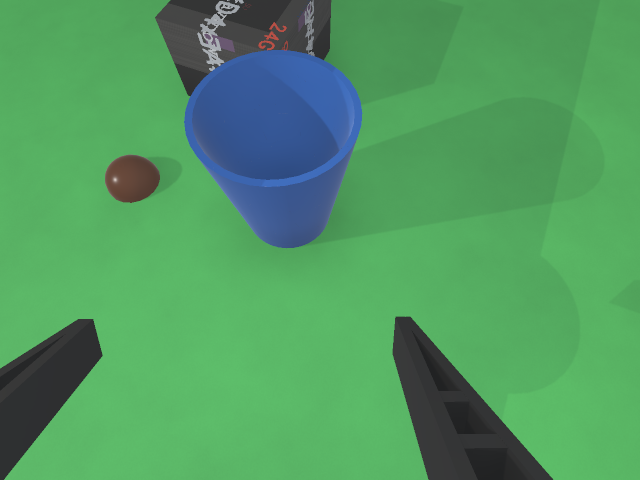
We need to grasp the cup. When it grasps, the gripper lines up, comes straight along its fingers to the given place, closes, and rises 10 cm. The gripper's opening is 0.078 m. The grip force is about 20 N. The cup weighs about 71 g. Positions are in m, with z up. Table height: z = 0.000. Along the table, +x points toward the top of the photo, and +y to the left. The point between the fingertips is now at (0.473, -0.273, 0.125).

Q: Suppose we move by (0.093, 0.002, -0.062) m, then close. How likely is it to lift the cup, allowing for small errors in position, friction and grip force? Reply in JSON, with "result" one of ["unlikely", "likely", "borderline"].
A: {"result": "likely"}
